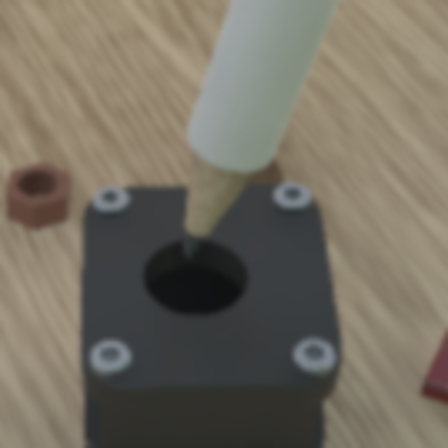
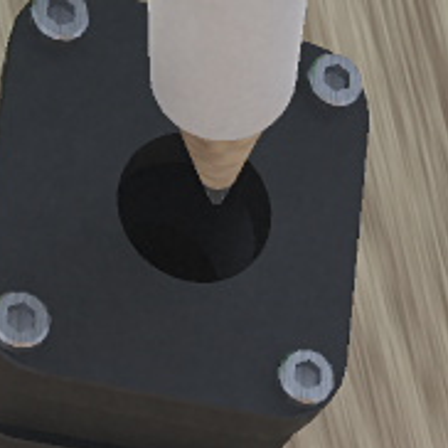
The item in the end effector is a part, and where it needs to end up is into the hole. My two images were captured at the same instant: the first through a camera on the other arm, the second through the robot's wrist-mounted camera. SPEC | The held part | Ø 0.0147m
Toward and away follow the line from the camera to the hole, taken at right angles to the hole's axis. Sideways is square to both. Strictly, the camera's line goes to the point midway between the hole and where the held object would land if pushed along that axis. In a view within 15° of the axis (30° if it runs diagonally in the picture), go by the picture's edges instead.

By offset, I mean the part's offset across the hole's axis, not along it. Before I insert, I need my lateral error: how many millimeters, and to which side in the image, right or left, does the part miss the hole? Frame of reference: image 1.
1.5 mm, left

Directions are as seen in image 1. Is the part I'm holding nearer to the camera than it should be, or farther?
It's farther than it should be.

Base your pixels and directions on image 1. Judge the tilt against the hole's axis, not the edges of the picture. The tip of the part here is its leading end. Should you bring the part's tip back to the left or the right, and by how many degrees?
The right, 13.1°

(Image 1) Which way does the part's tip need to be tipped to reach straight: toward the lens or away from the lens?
Away from the lens, by 2.7°.

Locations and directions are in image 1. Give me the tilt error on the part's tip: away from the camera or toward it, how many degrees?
Toward the camera, 2.7°
